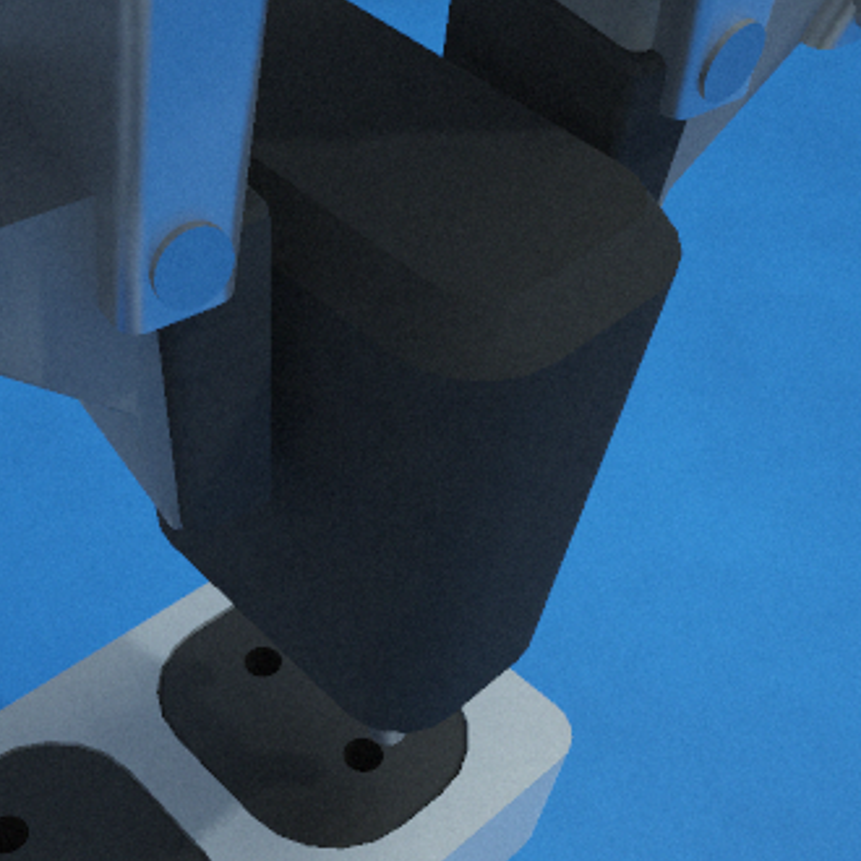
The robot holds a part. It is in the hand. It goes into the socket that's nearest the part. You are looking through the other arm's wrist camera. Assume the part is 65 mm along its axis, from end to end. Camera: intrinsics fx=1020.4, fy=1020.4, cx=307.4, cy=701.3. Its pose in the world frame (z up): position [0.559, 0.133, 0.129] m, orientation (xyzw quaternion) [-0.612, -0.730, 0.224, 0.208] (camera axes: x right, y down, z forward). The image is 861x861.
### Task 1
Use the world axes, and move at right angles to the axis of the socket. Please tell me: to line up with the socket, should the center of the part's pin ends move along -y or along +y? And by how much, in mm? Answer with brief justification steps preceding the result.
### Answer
Move right ≈ -2.0 mm, along [-0.10, 0.99, 0.00]
Move to the far side ≈ 2.8 mm, along [-0.99, -0.10, 0.00]
y: -2.0 × 0.99 + 2.8 × -0.1 = -2.3 mm
Final answer: -y, 2.3 mm

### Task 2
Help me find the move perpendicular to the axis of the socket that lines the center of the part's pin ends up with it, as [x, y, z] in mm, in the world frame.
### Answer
[-2.6, -2.3, 0.0]

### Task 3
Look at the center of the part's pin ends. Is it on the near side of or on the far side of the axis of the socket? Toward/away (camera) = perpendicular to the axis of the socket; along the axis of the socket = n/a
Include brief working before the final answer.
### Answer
Lower end at [330, 675], socket at [311, 706]
Gap along the axis ≈ 10.5 mm
Pushed straight in, it lands at [326, 726]
Its miss has a component of 18.6 px to the near side
Scale that way ≈ 6.54 px/mm
Offset = 18.6 / 6.54 = 2.8 mm
Final answer: near side

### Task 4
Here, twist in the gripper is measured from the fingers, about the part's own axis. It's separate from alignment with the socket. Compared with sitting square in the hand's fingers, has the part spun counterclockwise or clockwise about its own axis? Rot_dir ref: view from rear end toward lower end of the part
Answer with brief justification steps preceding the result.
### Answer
Across its lower end, its midline runs from [265, 613] to [399, 742]
Square in the fingers, that would run from [277, 606] to [387, 751]
So it's rolled about 9° counterclockwise
Final answer: counterclockwise

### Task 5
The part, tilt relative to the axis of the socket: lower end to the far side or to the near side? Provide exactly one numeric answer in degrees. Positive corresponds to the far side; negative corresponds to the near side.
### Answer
5

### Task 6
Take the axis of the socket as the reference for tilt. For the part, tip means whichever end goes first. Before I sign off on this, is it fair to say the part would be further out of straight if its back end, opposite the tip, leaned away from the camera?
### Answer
No

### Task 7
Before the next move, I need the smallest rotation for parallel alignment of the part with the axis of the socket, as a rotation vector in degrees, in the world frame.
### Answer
[1, -5, 0]

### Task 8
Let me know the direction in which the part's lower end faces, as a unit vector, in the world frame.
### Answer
[-0.09, -0.01, -1.00]

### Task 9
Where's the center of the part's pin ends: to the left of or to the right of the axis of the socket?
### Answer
right

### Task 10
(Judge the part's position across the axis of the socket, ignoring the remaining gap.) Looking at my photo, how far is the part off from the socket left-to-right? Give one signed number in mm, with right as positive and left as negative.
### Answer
+2.0 mm
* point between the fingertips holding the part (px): [350, 362]
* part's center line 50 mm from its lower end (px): [361, 322]
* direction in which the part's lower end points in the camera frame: [-0.03, 0.50, 0.87]
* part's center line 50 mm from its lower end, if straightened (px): [360, 283]
